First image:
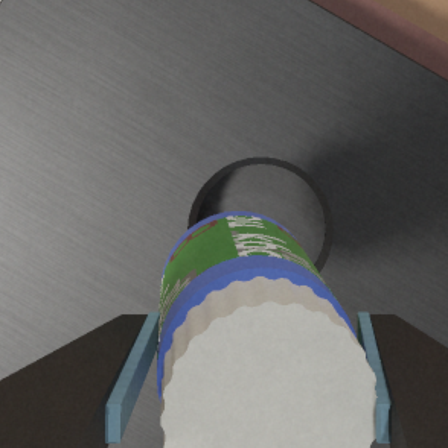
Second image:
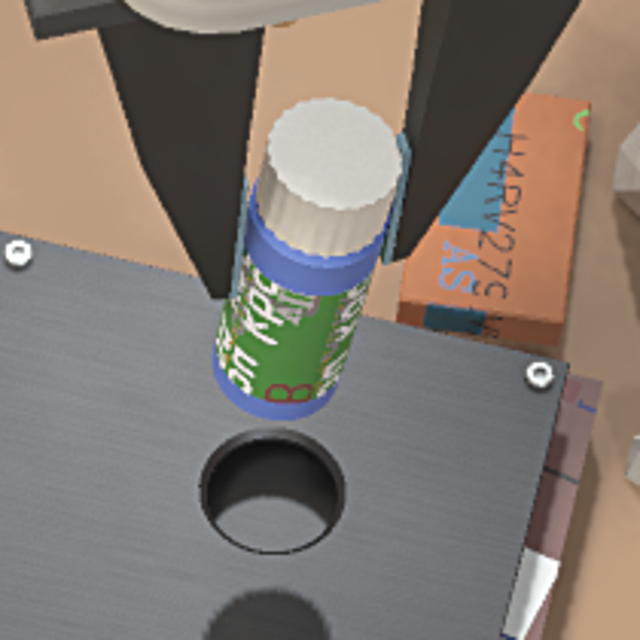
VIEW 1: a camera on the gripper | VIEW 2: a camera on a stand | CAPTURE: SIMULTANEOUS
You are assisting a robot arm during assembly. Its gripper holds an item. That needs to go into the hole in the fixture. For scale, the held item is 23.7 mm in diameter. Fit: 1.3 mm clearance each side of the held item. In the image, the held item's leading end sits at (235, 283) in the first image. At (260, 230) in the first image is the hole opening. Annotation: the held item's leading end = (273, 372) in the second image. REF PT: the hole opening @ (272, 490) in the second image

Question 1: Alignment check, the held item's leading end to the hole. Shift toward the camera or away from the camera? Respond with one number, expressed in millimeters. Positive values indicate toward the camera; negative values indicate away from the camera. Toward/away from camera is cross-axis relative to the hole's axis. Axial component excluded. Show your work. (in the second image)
Leading end at (273, 372), hole at (272, 490)
Gap along the axis ≈ 43.1 mm
Pushed straight in, it lands at (262, 499)
Its miss has a component of 10.0 px toward the camera
Scale that way ≈ 4.37 px/mm
Offset = 10.0 / 4.37 = 2.3 mm
Answer: -2.3
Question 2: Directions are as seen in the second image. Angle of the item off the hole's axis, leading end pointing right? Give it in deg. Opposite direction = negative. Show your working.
Leading end at (273, 372)
50 mm back along its center line: (324, 192)
If it were straight, that would be at (290, 197)
The difference has a component of 33.1 px right
At about 6.01 px/mm, that's 33.1 / 6.01 = 5.5 mm
Its rear end leans asin(5.5 / 50) = 6° that way, so its leading end points left
Answer: -6
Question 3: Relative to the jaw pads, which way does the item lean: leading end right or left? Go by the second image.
Left
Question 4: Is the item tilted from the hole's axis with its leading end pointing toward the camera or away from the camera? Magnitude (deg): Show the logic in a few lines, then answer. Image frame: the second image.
If it were straight, the item would be seen about 35° from end-on
It's seen about 37° from end-on
Its rear end leans 37 - 35 = 2° away from the camera, so its leading end points toward the camera
Answer: 2 deg toward
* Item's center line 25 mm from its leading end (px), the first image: (247, 324)
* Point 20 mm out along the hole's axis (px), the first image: (257, 248)
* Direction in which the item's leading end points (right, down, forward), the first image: [-0.14, 0.06, 0.99]
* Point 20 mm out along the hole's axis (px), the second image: (278, 434)
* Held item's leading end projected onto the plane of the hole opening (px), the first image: (247, 237)
